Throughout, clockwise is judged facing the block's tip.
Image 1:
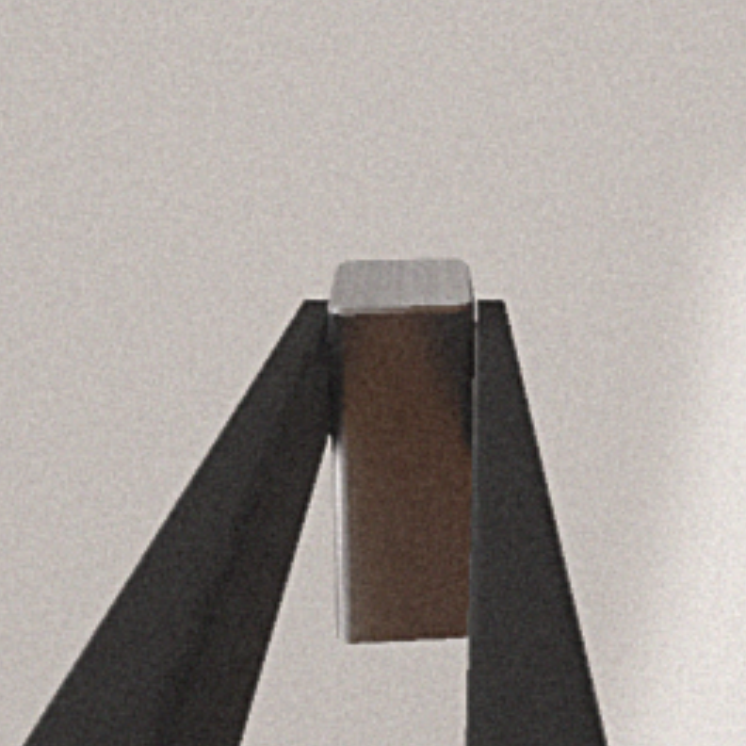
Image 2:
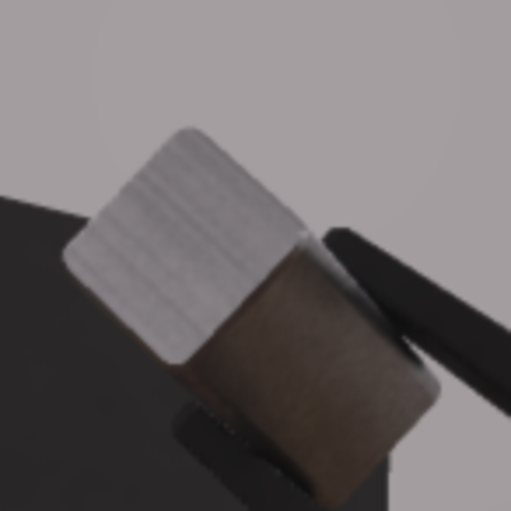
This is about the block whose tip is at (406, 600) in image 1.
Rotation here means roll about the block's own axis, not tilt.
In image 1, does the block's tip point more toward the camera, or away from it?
Away
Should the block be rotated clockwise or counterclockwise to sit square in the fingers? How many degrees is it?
Counterclockwise, 4.1°
